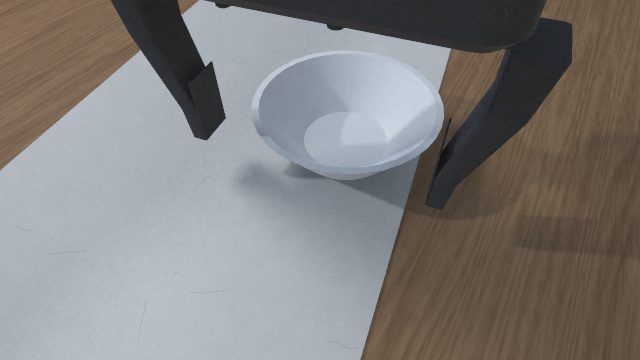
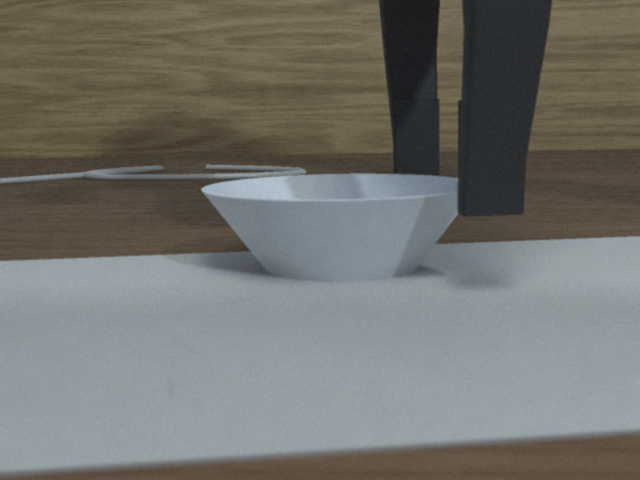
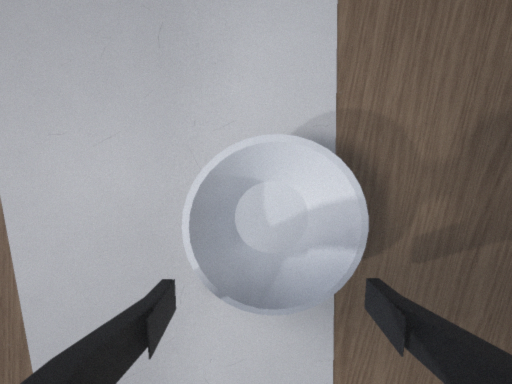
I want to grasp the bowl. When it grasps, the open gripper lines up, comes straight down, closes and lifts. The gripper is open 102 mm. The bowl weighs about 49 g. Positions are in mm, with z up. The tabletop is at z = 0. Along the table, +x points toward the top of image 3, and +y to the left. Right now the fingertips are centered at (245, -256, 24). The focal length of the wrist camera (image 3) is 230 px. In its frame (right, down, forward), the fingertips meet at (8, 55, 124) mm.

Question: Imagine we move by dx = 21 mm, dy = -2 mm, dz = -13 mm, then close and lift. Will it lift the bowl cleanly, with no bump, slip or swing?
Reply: Yes
